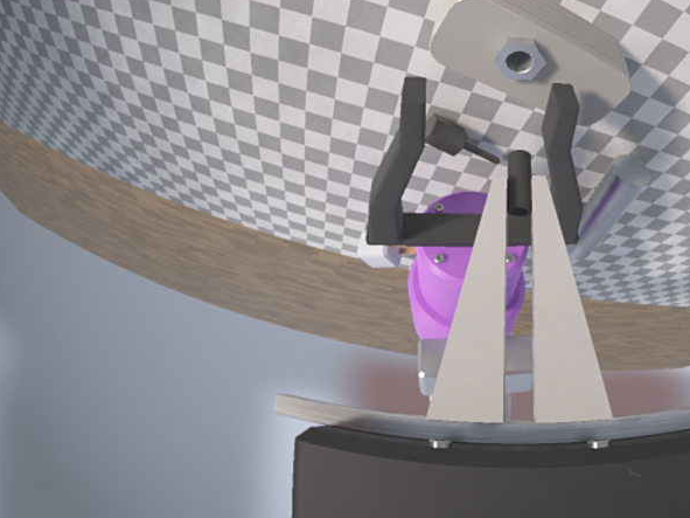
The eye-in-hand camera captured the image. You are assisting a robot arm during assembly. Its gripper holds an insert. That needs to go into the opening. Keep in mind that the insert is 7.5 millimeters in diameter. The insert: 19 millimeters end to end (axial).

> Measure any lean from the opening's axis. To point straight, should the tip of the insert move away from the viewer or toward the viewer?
away

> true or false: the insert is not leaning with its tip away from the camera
true

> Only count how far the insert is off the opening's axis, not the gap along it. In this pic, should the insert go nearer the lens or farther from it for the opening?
Nearer
